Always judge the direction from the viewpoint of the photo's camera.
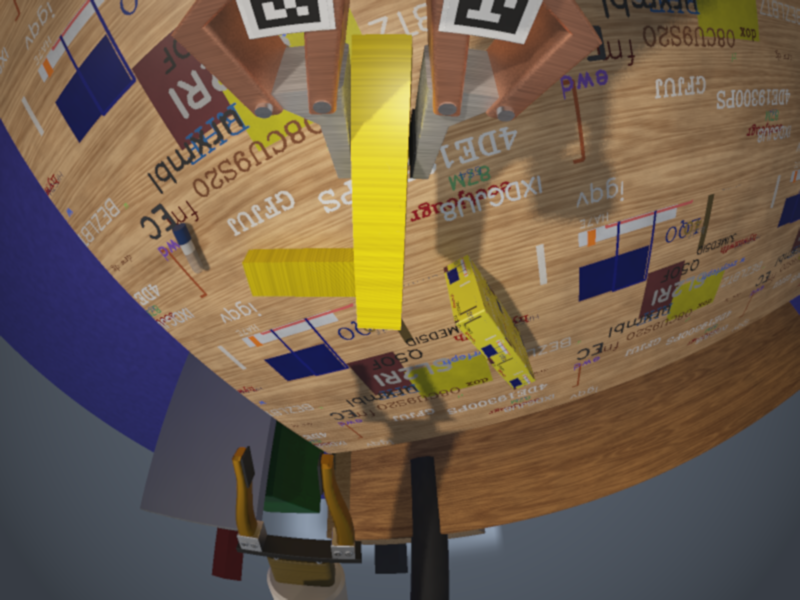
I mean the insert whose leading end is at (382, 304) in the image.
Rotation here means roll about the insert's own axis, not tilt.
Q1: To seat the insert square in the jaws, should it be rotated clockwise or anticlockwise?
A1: Anticlockwise

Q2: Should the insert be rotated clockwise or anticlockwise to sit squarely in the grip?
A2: Anticlockwise
